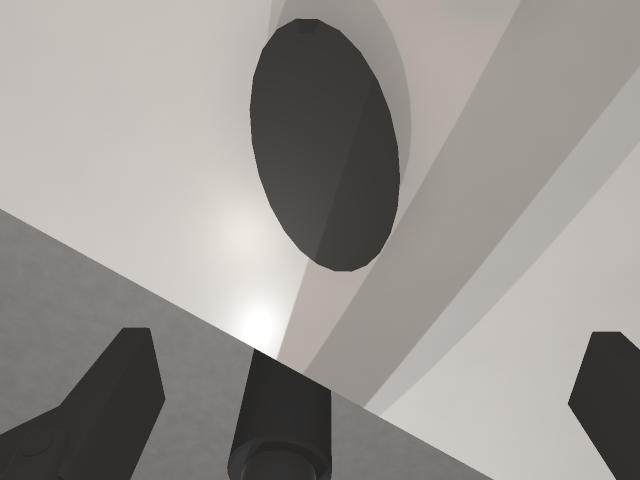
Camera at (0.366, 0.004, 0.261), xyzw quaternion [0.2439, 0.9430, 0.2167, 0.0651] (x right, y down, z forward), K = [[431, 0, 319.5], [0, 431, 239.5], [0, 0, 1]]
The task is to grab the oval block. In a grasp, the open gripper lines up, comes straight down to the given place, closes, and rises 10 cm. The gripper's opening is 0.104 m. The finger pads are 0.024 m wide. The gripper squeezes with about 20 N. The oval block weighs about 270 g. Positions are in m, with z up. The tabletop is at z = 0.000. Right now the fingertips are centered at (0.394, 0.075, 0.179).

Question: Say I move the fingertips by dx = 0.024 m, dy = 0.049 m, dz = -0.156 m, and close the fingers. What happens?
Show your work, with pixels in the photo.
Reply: Open fingertips: (264, 257) and (429, 258)
Their height above the table: 0.023 m
Way in: clear.
The fingers overlap it by 0.014 m from their tips.
They meet a corner or a slope.
That's too steep for friction to hold.
Answer: It slips out as the fingers close.
